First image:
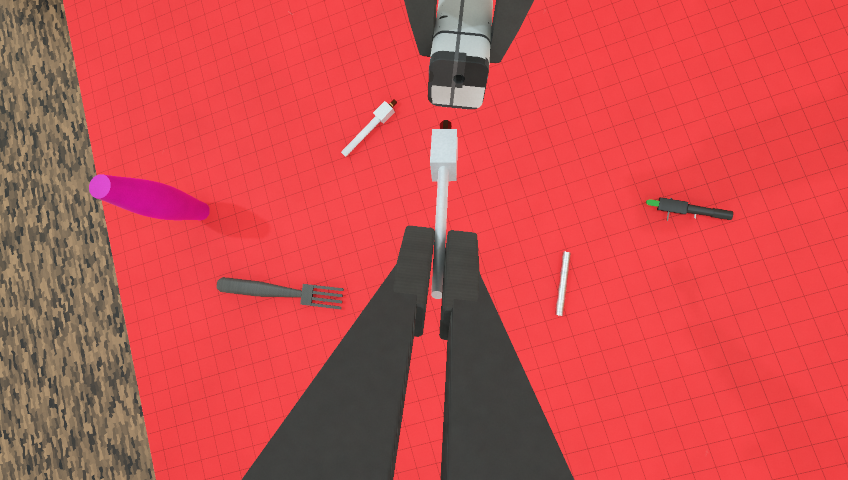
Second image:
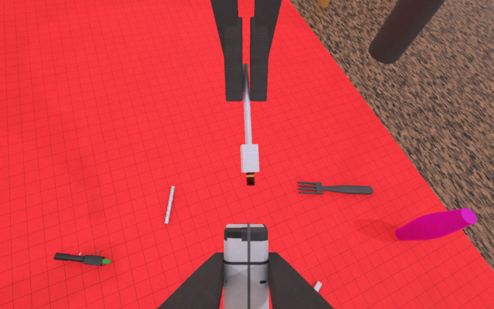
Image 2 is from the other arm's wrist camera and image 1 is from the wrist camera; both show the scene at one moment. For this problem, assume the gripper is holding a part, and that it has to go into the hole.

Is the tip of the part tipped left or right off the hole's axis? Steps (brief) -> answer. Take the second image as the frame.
Tip at (250, 185)
50 mm back along its center line: (246, 96)
If it were straight, that would be at (250, 97)
The difference has a component of 4.2 px left
At about 1.76 px/mm, that's 4.2 / 1.76 = 2.4 mm
Its tail end leans asin(2.4 / 50) = 3° that way, so its tip points right
So: right
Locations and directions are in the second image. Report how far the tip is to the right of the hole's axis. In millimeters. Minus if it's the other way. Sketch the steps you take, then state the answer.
Tip at (250, 185), hole at (245, 228)
Gap along the axis ≈ 23.1 mm
Pushed straight in, it lands at (250, 228)
Its miss has a component of 5.7 px right
Scale that way ≈ 1.85 px/mm
Offset = 5.7 / 1.85 = 3.1 mm
So: 3.1
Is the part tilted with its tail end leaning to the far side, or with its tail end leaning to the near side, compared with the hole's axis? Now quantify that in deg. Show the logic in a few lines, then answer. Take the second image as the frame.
If it were straight, the part would be seen about 89° from end-on
It's seen about 87° from end-on
Its tail end leans 89 - 87 = 2° to the near side, so its tip points to the far side
So: near side, 2°
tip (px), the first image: (446, 124)
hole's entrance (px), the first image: (459, 79)
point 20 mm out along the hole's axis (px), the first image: (455, 117)
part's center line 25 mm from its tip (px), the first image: (443, 178)
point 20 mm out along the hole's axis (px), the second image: (245, 191)
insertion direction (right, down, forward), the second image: [0.00, 0.99, -0.10]
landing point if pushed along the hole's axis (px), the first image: (451, 78)
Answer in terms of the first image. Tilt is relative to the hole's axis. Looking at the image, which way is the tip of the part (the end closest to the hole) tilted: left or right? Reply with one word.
left
